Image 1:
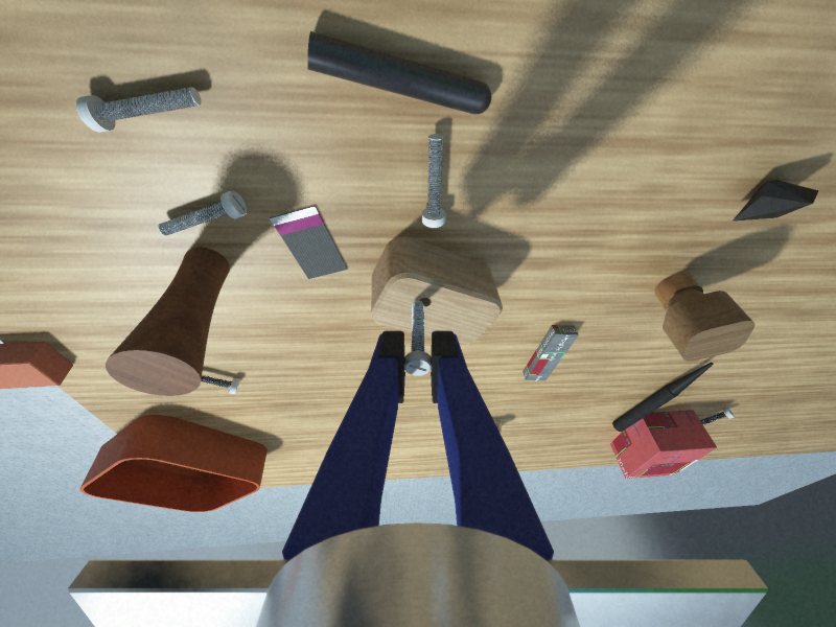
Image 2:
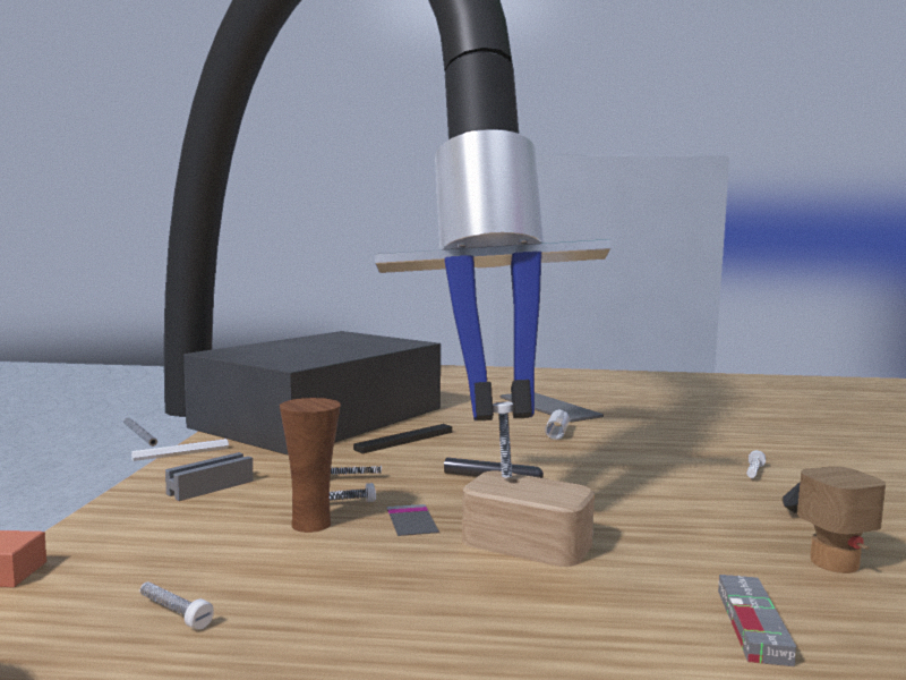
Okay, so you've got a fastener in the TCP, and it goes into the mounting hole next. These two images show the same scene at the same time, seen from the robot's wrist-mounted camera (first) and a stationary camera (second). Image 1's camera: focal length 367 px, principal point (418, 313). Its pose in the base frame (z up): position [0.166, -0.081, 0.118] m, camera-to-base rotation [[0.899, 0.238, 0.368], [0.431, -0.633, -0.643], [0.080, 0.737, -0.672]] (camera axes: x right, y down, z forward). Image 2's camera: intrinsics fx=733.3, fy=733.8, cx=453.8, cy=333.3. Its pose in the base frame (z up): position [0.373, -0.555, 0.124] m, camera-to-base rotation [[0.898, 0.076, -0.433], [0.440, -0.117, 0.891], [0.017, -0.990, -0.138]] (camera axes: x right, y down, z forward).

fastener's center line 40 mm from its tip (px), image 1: (417, 367)

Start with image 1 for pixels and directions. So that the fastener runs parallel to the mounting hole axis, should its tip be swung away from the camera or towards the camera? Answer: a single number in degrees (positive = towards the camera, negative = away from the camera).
6
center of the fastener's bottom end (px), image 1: (417, 305)

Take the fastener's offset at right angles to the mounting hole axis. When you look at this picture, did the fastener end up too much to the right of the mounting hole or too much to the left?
left
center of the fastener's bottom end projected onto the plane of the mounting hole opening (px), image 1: (417, 301)
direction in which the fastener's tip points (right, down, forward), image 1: [0.00, -0.67, 0.75]
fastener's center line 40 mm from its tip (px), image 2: (502, 403)
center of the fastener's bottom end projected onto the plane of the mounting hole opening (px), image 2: (506, 480)
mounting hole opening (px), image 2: (513, 481)
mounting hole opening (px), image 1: (424, 302)

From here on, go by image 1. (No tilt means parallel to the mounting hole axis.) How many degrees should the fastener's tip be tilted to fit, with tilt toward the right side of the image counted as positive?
-4°

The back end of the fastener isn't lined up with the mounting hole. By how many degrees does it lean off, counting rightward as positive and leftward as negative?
-4°

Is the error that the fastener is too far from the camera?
No

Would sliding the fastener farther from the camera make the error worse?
No
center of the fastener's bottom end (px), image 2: (507, 476)
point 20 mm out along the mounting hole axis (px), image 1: (428, 333)
